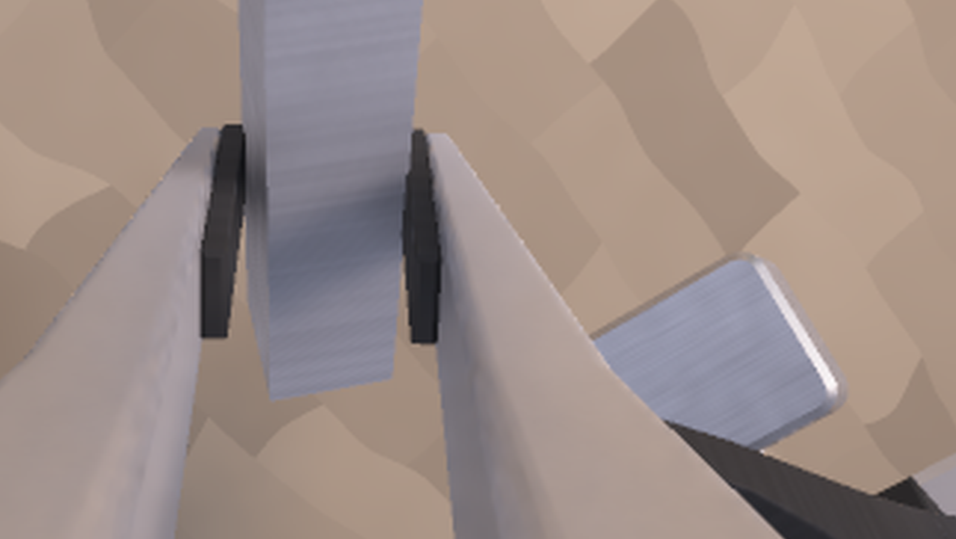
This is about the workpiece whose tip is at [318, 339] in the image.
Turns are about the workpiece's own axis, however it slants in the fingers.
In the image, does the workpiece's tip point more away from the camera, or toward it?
away

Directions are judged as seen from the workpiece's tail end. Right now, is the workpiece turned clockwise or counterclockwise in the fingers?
counterclockwise

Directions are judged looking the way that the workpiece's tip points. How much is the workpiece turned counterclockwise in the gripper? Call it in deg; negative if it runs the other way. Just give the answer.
13

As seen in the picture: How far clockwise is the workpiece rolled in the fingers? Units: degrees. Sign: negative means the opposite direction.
-13

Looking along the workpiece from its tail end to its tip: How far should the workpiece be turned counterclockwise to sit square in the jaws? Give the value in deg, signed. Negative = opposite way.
-13
